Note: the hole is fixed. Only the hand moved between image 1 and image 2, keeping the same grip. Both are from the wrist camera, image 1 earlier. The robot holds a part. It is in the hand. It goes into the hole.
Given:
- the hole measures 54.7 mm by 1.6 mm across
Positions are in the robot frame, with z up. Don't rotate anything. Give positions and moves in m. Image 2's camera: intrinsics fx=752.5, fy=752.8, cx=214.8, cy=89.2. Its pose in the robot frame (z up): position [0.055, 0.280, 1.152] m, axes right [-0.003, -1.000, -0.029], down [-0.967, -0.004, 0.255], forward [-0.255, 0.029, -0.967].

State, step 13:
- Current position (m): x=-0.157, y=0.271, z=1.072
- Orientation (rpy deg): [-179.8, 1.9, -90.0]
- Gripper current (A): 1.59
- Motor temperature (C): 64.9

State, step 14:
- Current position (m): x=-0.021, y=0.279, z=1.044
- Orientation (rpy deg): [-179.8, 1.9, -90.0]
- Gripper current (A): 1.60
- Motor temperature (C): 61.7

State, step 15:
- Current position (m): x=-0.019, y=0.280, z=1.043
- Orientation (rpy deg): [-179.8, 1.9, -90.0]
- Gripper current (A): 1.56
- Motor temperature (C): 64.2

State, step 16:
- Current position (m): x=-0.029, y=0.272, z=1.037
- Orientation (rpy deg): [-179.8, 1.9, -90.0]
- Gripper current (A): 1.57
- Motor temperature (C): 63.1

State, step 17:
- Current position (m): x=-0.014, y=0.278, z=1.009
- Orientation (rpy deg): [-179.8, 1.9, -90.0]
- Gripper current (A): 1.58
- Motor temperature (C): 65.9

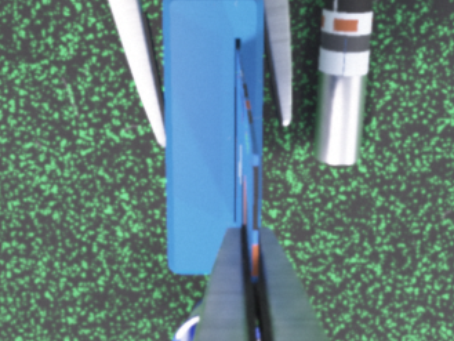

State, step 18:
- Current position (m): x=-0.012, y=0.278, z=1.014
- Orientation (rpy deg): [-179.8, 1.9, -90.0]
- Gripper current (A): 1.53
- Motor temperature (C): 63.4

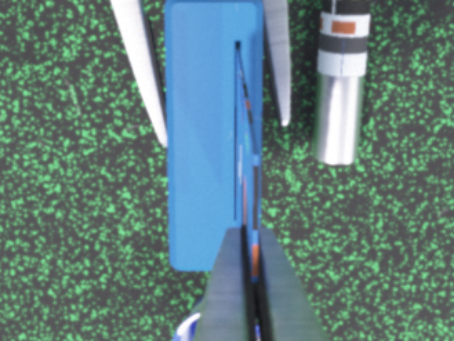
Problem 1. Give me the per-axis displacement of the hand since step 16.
x=0.017, y=0.006, z=-0.023
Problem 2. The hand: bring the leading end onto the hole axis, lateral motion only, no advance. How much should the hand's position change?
x=0.000, y=0.000, z=0.000
